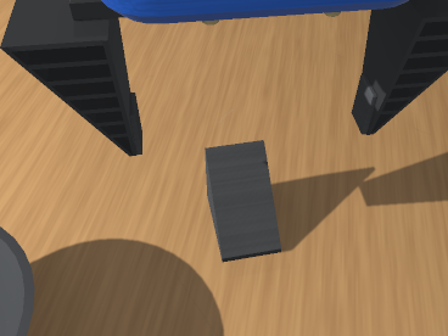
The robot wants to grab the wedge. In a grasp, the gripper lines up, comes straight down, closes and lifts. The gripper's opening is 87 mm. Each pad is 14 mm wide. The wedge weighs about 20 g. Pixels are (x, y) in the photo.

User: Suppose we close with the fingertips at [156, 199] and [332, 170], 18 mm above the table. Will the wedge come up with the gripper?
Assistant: Yes.
